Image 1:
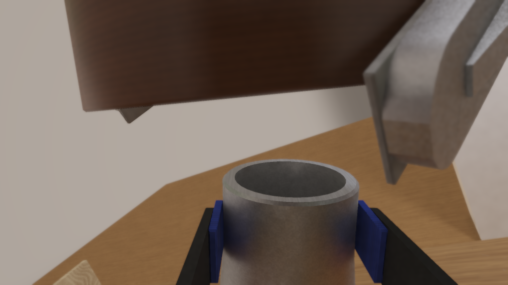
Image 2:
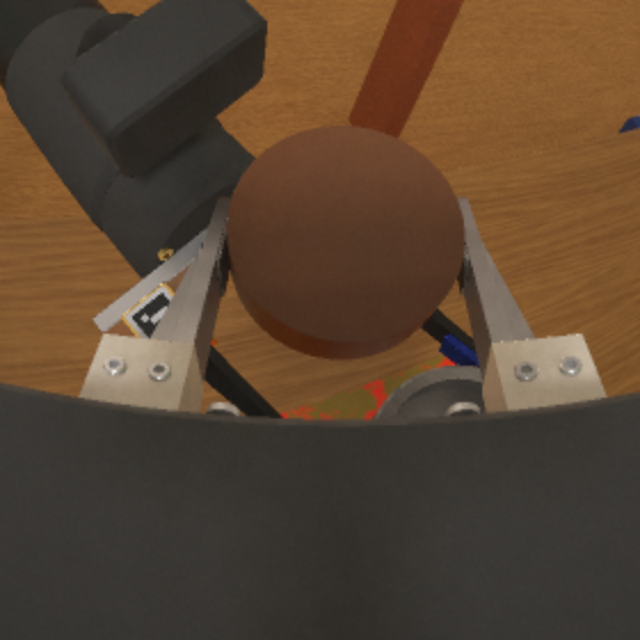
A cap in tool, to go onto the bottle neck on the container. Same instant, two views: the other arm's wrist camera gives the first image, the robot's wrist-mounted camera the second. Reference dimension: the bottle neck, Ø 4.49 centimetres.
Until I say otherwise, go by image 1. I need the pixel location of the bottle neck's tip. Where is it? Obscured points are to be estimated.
x=289, y=176

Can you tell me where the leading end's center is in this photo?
x=261, y=95

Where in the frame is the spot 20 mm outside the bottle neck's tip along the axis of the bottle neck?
x=290, y=117

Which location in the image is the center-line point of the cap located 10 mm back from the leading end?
x=256, y=30

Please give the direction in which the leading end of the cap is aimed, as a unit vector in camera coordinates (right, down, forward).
[0.10, 0.99, 0.14]

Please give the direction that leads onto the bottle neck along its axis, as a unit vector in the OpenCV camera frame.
[0.00, 0.97, 0.22]

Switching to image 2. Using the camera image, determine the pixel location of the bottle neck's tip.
x=457, y=444

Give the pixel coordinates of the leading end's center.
x=339, y=256

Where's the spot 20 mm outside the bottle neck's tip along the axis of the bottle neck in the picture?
x=469, y=439

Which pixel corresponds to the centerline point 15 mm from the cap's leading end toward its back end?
x=346, y=232

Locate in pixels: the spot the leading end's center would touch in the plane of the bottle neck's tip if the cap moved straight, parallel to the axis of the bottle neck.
x=341, y=293

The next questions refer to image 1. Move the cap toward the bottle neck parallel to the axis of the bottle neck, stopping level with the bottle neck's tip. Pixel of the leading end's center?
x=260, y=269

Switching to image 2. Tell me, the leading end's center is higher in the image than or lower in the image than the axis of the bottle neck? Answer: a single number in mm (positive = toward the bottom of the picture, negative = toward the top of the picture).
-44.1

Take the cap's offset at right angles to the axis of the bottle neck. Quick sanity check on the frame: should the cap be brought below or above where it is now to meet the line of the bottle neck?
Below

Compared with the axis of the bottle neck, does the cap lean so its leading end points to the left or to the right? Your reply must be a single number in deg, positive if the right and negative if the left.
-7

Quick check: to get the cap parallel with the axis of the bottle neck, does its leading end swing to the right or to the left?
Right

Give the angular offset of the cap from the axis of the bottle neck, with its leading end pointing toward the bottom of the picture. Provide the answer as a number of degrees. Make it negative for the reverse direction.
1

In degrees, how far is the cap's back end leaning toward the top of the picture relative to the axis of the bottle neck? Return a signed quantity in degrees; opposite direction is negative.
1

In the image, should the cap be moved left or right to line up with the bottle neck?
Right

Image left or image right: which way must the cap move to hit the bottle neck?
Image right
